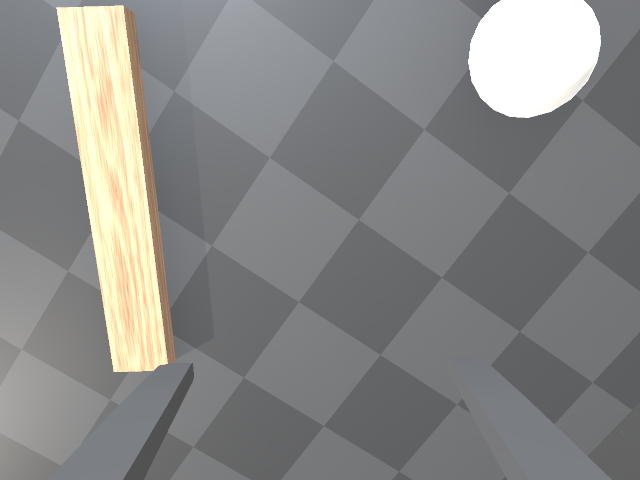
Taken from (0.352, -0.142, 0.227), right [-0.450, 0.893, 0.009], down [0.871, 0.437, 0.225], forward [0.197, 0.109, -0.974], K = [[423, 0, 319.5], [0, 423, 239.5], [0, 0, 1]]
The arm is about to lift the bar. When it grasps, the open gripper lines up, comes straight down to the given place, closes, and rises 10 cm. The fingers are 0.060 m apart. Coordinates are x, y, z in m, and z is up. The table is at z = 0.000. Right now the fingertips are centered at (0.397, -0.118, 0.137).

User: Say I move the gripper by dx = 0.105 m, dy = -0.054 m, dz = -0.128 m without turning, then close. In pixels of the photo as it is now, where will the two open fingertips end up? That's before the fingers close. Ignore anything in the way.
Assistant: (95, 363) and (201, 361)

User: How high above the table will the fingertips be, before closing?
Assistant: 0.009 m

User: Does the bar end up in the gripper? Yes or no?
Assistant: Yes

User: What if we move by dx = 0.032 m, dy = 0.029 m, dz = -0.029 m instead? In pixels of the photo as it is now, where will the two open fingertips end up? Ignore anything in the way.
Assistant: (262, 439) and (447, 435)

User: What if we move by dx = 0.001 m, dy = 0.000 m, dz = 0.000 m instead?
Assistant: (192, 372) and (447, 366)

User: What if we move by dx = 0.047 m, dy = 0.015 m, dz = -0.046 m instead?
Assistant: (217, 423) and (380, 419)
